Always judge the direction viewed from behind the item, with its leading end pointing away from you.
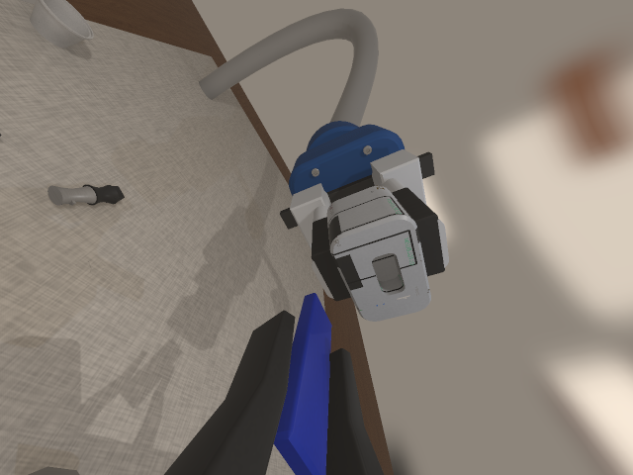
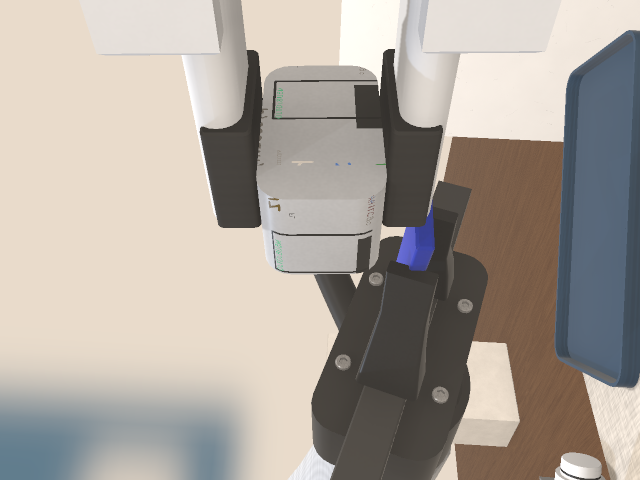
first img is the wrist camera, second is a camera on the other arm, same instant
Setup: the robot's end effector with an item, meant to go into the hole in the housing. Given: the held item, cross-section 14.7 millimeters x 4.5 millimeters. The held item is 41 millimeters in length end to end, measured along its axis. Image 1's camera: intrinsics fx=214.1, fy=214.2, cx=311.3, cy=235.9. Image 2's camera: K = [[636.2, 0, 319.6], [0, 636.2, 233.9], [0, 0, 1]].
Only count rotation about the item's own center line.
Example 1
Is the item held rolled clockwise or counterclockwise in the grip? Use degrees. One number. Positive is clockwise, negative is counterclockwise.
20
